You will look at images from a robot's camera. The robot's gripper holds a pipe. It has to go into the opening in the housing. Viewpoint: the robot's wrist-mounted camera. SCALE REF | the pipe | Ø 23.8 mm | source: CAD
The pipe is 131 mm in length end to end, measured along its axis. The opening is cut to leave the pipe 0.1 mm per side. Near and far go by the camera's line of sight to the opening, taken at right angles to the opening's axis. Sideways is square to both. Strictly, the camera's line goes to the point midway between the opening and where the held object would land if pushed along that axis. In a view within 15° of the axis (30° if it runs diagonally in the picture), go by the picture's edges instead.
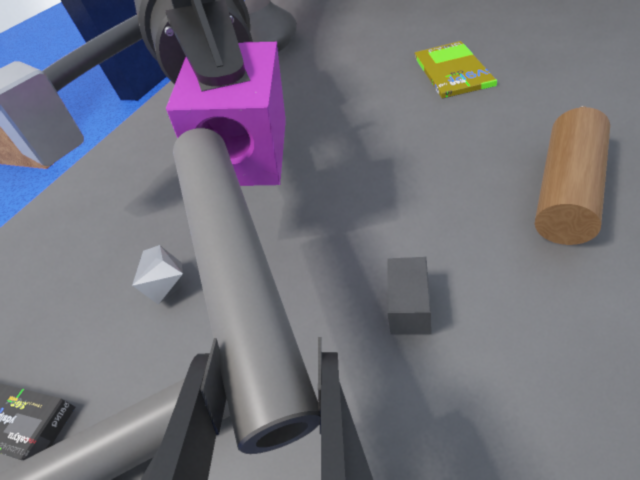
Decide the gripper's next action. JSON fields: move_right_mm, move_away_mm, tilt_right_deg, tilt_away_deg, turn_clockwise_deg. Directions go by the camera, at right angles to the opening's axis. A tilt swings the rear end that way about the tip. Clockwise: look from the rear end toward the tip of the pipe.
{"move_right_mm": 9.3, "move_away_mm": -5.9, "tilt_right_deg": -18, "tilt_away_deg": 11, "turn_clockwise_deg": 0}
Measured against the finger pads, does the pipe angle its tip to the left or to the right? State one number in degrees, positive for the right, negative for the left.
-20
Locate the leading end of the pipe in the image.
(200, 150)
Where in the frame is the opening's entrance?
(224, 141)
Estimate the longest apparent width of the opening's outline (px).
54
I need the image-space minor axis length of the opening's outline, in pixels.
39
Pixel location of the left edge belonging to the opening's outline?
(198, 133)
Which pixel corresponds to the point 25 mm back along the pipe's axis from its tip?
(209, 184)
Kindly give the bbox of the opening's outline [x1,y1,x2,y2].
[197, 120, 250, 161]
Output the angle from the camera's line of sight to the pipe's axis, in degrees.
35
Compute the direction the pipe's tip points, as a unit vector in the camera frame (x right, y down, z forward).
[-0.35, -0.71, 0.61]
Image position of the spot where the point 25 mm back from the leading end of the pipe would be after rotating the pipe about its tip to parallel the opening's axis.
(189, 189)
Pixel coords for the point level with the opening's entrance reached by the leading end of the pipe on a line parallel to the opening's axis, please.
(201, 144)
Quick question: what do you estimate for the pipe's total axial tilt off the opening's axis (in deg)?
21
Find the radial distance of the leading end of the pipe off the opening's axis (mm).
11
